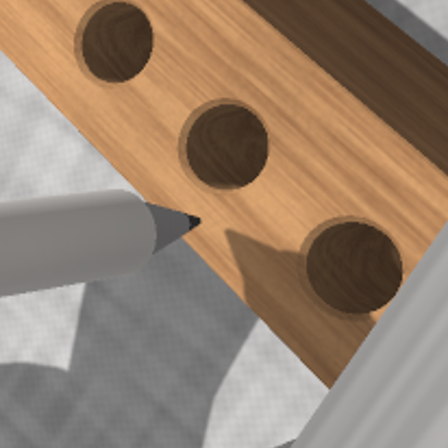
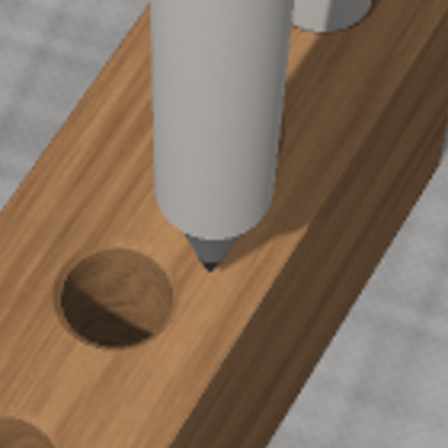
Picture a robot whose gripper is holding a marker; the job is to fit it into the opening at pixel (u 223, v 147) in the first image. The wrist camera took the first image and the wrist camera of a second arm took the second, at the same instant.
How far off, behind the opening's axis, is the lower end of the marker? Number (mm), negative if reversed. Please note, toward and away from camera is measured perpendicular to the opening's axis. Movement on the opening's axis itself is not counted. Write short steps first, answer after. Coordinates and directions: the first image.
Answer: The first image: leading end at (197, 221), opening at (223, 147)
The second image: leading end at (210, 266), opening at (116, 293)
Let g be the gap along the axis, d the offset away from the first image's camera, and s the offset downward in the first image
s ≈ 9.5 mm
In the first image it looks 3.7 mm out along the axis: 0.47 g + 0.88 d - 0.05 s = 3.7
In the second image it looks 1.6 mm out along the axis: 0.49 g - 0.85 d + 0.19 s = 1.6
Solving: g = 4.1 mm, d = 2.6 mm
=> 2.6
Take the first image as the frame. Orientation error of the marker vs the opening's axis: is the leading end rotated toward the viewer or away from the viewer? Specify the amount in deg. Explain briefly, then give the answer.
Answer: If it were straight, the marker would be seen about 29° from end-on
It's seen about 34° from end-on
Its tail end leans 34 - 29 = 5° away from the viewer, so its leading end points toward the viewer
=> toward, 5°
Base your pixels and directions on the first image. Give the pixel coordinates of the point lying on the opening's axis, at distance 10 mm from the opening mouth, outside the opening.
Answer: (184, 150)
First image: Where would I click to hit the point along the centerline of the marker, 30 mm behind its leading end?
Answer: (50, 241)
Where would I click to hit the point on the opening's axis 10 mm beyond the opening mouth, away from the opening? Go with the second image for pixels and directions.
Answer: (110, 243)
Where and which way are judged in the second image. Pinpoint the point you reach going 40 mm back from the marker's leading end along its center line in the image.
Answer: (220, 48)
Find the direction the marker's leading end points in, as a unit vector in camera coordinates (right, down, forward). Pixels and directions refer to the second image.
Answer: [0.00, 0.32, 0.95]
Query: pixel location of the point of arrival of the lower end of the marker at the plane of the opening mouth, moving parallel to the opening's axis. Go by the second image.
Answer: (210, 286)
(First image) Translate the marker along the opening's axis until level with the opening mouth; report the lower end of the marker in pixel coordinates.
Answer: (213, 218)
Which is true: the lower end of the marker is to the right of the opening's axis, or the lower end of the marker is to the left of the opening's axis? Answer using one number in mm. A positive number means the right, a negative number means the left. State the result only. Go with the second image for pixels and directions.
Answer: 9.8
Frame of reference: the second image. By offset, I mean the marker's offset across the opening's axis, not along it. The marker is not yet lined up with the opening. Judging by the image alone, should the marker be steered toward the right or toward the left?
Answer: Toward the left
